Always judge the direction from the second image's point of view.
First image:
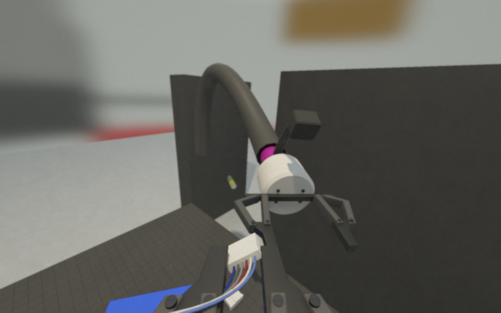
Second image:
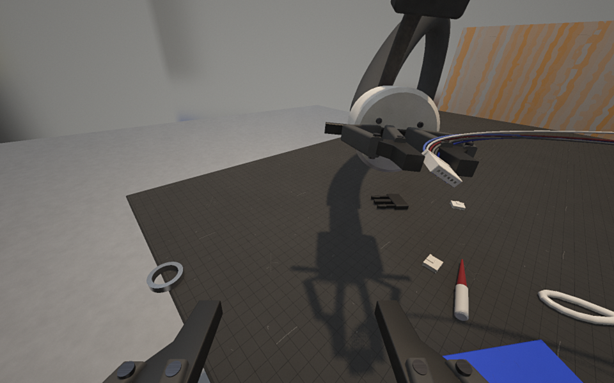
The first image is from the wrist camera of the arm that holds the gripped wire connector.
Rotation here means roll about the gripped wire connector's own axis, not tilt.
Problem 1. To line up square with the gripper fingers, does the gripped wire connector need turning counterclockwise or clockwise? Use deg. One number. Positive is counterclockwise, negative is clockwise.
28
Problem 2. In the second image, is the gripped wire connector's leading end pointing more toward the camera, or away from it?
Toward
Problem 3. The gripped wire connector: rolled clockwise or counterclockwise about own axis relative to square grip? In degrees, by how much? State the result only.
28° clockwise
